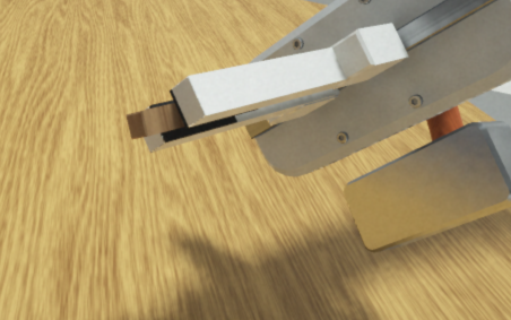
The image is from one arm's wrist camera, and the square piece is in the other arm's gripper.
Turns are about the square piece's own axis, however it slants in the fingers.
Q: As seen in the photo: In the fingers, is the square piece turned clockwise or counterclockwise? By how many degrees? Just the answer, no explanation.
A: Clockwise, 16°

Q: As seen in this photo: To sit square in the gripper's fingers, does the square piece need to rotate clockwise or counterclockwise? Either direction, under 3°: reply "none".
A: Counterclockwise

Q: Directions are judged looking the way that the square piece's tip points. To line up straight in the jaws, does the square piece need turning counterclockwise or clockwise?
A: Clockwise

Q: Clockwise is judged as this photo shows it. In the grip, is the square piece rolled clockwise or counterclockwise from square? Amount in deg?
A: Clockwise, 16°
